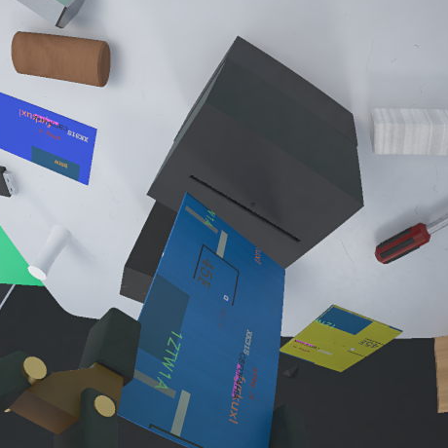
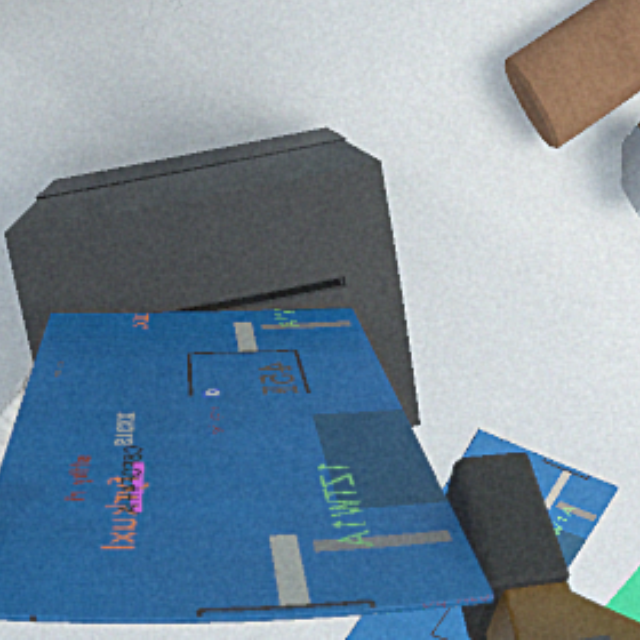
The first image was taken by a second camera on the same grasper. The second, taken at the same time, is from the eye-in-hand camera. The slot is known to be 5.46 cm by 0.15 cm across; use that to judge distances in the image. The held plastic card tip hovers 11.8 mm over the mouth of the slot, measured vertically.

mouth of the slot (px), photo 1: [247, 210]
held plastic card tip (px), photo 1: [238, 233]
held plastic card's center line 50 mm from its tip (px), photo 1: [218, 339]
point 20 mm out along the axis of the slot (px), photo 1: [238, 245]
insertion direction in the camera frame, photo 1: [0.28, -0.67, 0.69]
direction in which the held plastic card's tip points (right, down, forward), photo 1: [0.23, -0.62, 0.75]
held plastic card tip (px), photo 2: [201, 313]
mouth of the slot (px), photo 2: [202, 309]
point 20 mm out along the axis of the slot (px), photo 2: [204, 340]
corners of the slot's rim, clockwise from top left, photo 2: [66, 329], [337, 279], [339, 286], [68, 337]
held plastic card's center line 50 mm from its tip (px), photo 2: [213, 449]
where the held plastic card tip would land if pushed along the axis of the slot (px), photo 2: [200, 297]
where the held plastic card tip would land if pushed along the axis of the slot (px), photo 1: [243, 213]
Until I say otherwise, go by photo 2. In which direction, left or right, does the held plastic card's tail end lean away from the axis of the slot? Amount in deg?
right, 1°
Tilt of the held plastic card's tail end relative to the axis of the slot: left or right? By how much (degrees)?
right, 1°
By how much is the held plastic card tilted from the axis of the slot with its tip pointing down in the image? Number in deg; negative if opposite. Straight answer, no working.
-6
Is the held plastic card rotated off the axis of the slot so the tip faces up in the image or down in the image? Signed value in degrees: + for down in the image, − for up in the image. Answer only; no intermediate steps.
-6
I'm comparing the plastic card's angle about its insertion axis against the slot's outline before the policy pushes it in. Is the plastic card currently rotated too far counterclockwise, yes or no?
No.
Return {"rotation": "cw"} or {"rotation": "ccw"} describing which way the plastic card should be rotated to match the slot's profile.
{"rotation": "ccw"}
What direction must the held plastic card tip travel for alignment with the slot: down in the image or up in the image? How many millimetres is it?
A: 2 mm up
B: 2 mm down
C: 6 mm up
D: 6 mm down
B
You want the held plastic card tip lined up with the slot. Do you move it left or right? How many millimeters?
0 mm
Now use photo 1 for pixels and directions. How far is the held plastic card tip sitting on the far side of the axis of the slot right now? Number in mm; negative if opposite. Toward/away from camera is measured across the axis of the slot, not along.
2
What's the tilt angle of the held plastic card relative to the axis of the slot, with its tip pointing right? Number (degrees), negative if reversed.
-2
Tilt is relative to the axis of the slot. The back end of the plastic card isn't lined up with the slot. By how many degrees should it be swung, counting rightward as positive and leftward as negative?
-2°
